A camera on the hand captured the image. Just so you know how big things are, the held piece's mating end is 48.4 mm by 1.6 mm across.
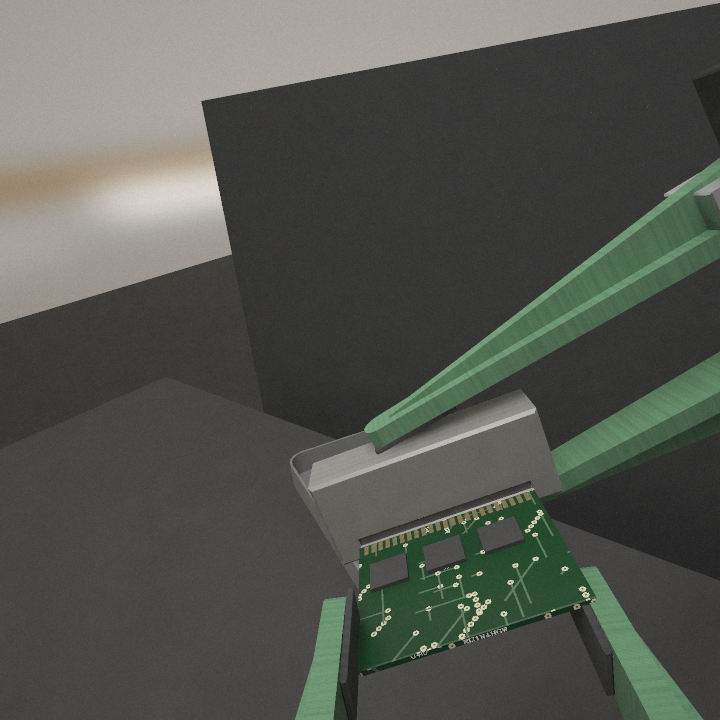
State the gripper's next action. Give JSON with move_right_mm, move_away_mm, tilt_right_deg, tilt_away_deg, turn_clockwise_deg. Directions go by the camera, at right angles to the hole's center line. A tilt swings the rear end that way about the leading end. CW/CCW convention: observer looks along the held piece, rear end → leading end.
{"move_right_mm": 0.0, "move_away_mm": 0.1, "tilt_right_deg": 0, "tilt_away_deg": 0, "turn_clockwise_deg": 0}
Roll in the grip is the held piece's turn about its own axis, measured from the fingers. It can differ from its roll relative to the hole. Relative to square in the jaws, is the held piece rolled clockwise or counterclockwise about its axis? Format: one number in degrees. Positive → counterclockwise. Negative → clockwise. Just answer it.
12
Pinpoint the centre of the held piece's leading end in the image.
[446, 521]
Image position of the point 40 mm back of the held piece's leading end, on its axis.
[474, 633]
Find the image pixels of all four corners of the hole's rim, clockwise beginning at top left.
[358, 540], [530, 481], [532, 488], [361, 546]
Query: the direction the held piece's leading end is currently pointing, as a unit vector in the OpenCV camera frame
[0.01, -0.27, 0.96]
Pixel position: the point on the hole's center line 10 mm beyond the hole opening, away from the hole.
[449, 535]
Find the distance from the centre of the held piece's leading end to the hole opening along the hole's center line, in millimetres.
3.6 mm
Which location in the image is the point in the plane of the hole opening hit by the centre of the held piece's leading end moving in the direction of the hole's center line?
[444, 514]
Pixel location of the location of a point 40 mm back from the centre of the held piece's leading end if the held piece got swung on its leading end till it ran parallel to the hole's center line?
[474, 632]
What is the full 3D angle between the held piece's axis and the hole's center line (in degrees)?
0 deg
